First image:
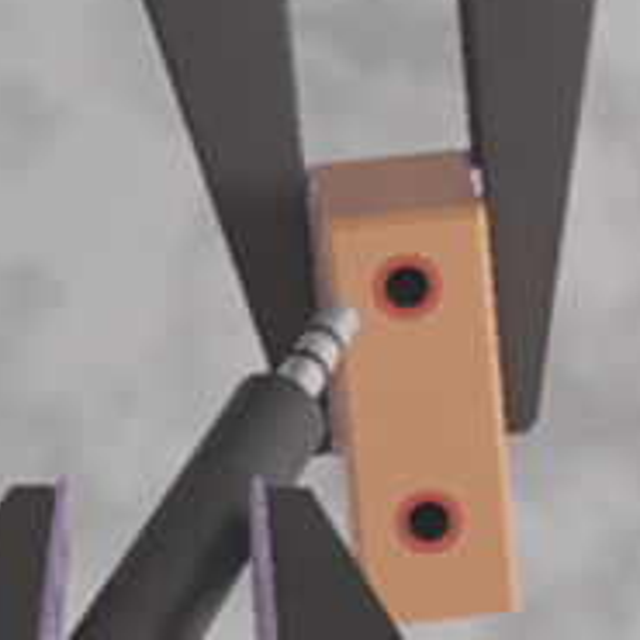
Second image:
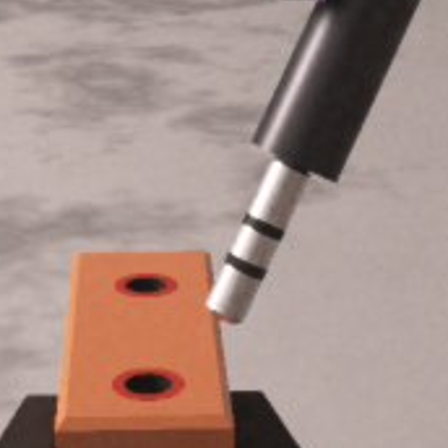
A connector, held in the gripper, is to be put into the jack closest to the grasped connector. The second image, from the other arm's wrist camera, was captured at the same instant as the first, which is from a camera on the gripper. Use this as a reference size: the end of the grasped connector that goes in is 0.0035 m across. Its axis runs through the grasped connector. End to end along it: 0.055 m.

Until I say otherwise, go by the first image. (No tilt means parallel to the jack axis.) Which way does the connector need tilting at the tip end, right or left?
Left

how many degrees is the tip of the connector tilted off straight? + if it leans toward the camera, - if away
+8°

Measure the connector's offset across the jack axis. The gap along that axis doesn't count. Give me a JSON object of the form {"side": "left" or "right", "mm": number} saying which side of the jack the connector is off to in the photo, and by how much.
{"side": "left", "mm": 6}
